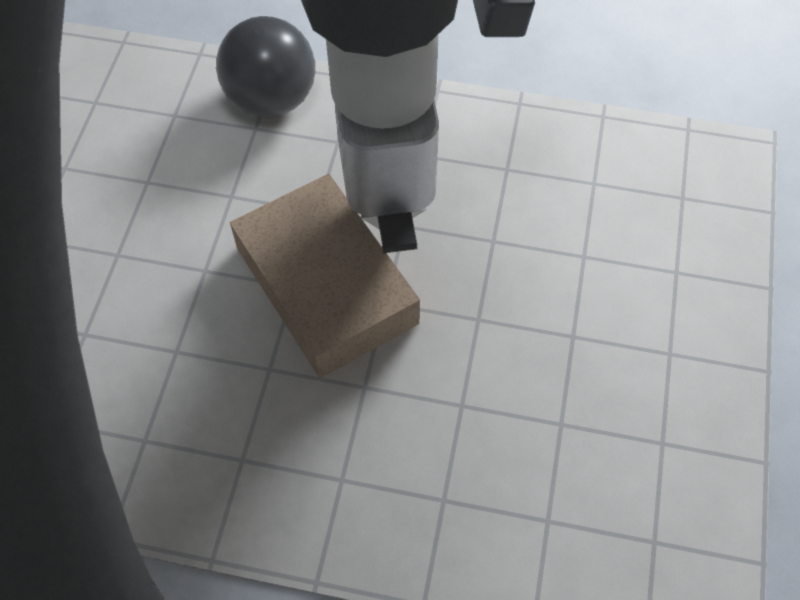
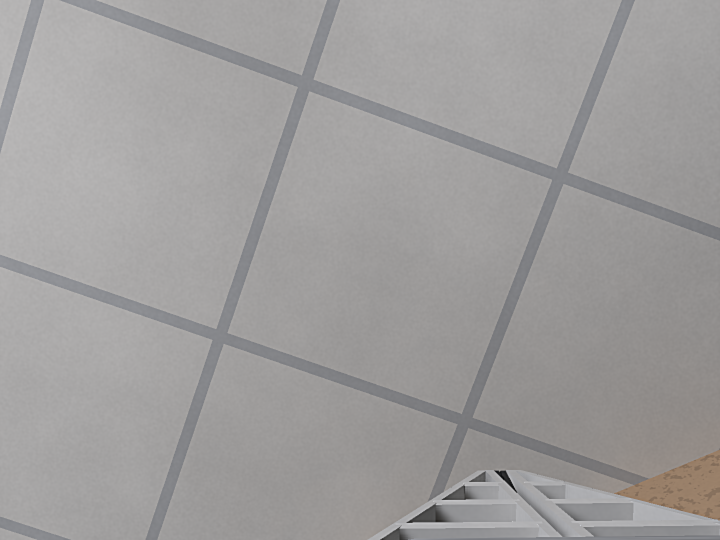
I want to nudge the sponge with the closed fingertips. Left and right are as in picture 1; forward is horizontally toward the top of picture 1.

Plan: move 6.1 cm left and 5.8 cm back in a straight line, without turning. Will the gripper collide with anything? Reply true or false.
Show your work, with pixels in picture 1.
Path of the gripper's tip: (387, 222) to (281, 306)
Height above the table: 1.4 cm to 1.4 cm
After 0.4 cm, a finger hits the sponge at (369, 230).
Answer: true
